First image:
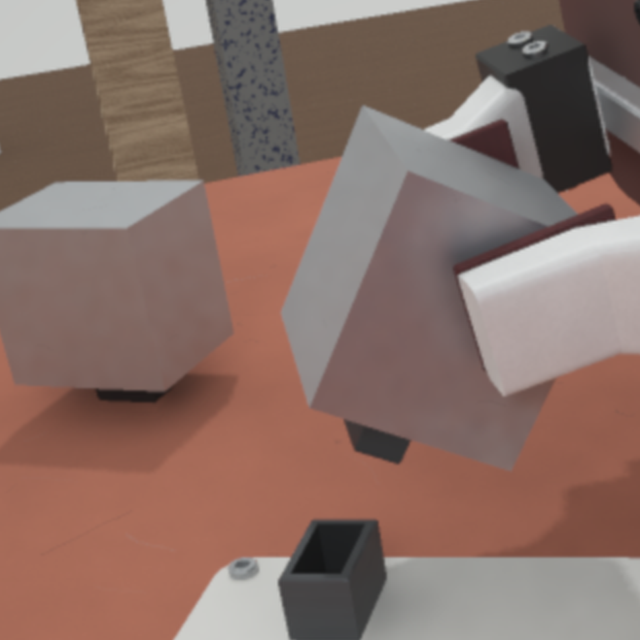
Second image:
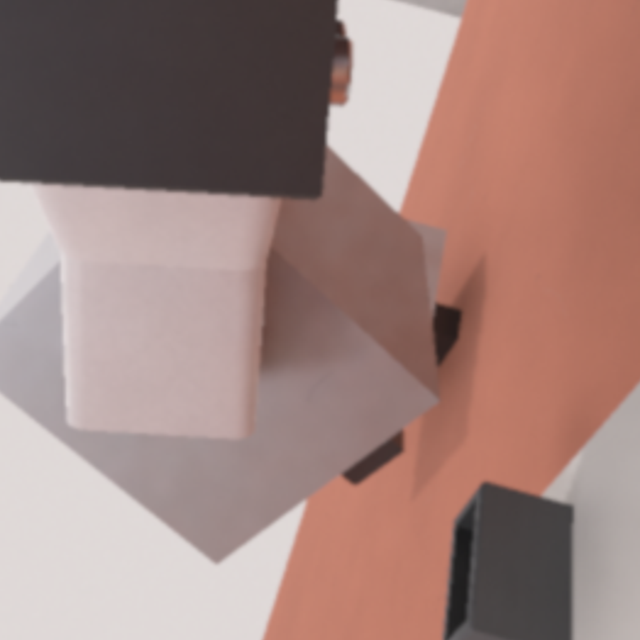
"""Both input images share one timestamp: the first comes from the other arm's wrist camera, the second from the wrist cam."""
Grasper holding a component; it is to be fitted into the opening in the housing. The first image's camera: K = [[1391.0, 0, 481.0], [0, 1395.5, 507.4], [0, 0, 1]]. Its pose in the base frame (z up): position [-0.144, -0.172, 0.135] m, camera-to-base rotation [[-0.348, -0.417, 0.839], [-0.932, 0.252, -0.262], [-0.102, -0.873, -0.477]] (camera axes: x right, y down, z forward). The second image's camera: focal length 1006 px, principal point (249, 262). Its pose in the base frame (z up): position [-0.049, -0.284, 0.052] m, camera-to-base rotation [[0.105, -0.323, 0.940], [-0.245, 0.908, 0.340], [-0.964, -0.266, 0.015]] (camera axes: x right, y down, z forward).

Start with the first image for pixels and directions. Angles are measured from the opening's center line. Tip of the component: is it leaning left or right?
Left.
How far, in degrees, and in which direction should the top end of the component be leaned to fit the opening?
30° to the left
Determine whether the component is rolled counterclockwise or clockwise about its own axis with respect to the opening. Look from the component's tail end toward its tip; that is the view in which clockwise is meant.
counterclockwise
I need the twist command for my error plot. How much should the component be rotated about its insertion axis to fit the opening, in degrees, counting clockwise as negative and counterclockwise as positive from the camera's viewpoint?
-23°
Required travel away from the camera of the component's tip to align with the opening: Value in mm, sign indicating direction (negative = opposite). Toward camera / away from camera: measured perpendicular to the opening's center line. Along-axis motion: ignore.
-11
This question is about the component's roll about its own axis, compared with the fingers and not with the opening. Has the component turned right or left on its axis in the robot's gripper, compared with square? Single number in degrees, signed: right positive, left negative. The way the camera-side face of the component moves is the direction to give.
-7
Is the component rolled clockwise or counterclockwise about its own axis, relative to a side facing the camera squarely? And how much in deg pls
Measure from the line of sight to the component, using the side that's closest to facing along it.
18° counterclockwise
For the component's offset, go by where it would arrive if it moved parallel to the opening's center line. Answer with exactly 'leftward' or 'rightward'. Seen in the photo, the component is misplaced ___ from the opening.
rightward
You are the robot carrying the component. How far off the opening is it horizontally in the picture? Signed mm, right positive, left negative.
+10 mm
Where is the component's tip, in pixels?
(368, 438)
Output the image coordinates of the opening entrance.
(329, 547)
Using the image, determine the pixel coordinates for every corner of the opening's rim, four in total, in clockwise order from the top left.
(317, 523), (365, 523), (341, 573), (290, 573)
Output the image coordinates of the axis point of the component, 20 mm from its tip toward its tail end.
(412, 337)
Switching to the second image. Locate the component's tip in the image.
(380, 432)
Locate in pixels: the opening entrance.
(460, 569)
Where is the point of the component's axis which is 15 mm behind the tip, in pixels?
(302, 363)
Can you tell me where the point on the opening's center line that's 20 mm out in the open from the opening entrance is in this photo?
(314, 529)
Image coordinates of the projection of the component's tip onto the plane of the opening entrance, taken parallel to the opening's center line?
(482, 460)
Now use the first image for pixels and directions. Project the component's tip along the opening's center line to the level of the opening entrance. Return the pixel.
(380, 509)
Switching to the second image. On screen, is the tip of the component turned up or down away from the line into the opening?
down
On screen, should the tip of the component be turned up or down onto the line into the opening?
up
